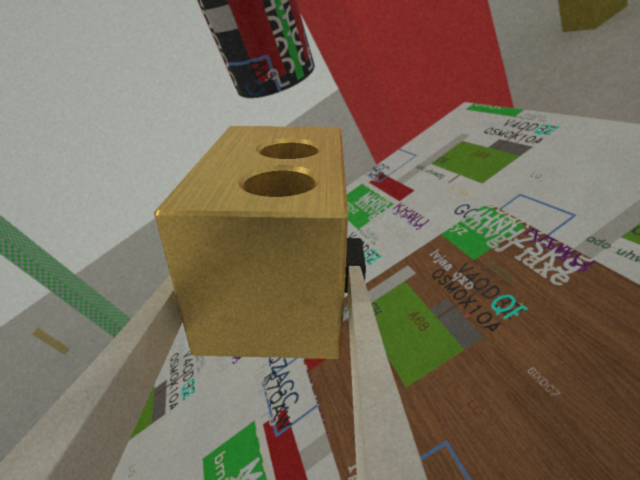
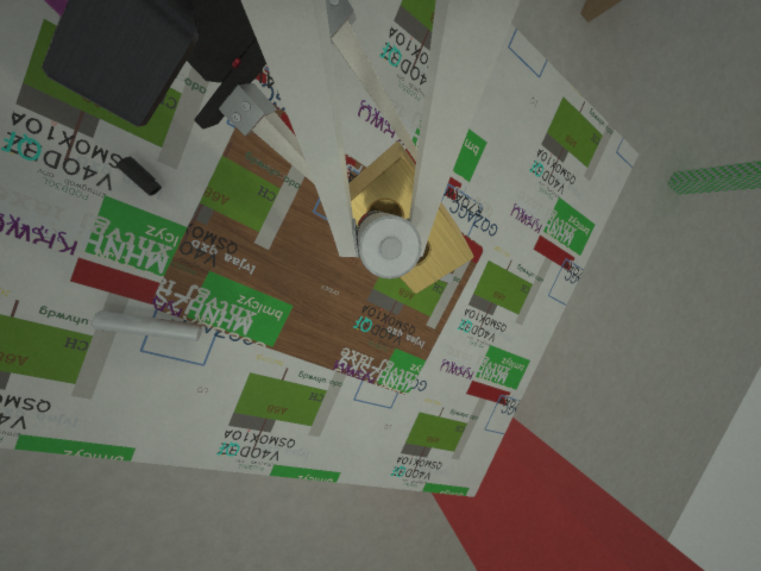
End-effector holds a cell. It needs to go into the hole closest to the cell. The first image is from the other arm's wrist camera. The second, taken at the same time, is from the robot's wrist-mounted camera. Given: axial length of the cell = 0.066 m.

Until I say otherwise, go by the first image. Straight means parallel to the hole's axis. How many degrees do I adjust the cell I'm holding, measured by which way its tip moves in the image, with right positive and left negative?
-17°

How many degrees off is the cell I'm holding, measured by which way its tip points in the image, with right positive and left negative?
17°

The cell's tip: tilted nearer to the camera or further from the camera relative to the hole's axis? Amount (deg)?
further, 9°

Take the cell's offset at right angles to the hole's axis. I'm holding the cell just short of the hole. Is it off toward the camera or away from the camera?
It's off toward the camera.

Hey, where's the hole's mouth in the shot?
[279, 179]

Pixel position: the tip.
[276, 79]

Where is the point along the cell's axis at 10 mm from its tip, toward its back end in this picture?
[259, 31]

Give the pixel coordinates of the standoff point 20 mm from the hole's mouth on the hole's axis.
[275, 104]

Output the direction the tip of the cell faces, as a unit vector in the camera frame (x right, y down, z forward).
[0.27, 0.70, 0.66]

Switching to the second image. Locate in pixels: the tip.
[375, 229]

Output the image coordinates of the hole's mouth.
[385, 217]

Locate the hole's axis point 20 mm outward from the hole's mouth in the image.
[385, 232]

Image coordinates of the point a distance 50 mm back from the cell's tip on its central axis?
[385, 241]

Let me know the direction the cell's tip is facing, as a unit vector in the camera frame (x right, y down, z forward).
[-0.09, -0.29, 0.95]

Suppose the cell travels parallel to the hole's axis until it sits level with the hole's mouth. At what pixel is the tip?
[375, 210]

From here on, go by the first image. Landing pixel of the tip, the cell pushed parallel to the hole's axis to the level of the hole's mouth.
[282, 189]

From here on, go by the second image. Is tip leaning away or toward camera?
away

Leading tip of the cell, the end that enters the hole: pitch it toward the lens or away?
Toward the lens

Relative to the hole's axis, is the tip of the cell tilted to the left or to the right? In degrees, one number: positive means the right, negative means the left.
-5

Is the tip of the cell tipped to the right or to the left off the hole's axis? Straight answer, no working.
left
